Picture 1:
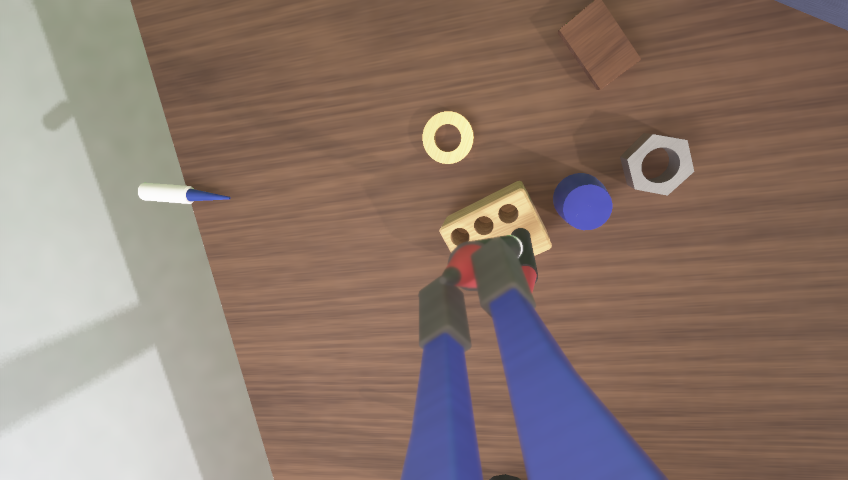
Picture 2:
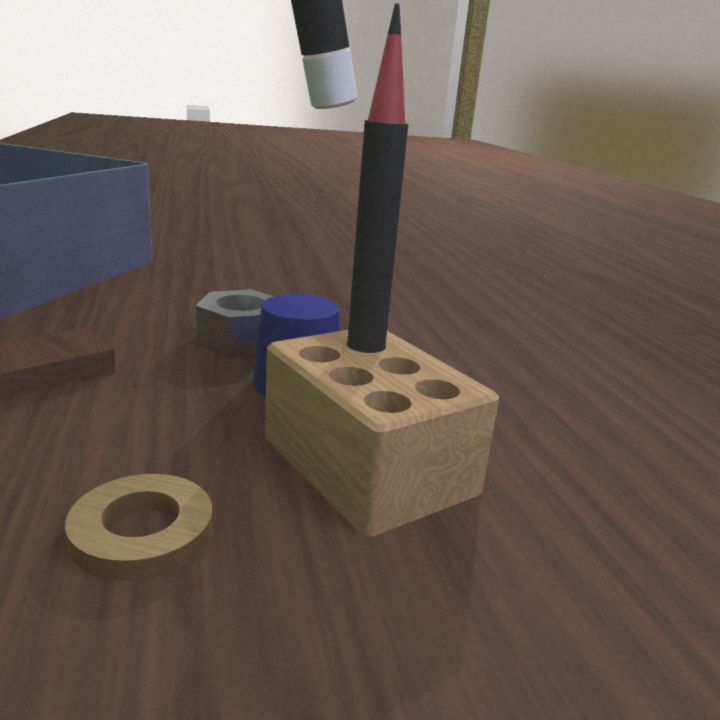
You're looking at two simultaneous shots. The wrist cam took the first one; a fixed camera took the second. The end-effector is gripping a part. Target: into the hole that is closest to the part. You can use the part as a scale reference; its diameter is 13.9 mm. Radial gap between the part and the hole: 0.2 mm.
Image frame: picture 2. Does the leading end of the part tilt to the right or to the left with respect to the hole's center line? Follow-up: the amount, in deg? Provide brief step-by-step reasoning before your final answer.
Leading end at [334, 104]
20 mm back along its center line: [321, 29]
If it were straight, that would be at [339, 28]
The difference has a component of 17.6 px to the left
At about 3.56 px/mm, that's 17.6 / 3.56 = 4.9 mm
Its rear end leans asin(4.9 / 20) = 14° that way, so its leading end points to the right
So: 14 degrees right
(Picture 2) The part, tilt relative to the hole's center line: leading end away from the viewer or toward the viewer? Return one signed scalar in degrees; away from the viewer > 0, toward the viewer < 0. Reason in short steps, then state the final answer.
If it were straight, the part would be seen about 88° from end-on
It's seen about 81° from end-on
Its rear end leans 88 - 81 = 7° toward the viewer, so its leading end points away from the viewer
So: +7
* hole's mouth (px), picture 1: [508, 213]
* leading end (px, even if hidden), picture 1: [509, 247]
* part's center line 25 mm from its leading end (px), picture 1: [504, 250]
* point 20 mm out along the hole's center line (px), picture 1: [508, 220]
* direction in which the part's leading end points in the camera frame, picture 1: [0.29, -0.03, 0.96]
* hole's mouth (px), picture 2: [319, 353]
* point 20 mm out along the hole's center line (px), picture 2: [323, 298]
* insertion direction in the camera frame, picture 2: [-0.08, 0.91, 0.40]
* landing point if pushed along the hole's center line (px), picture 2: [319, 353]
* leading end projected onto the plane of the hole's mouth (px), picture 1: [508, 213]
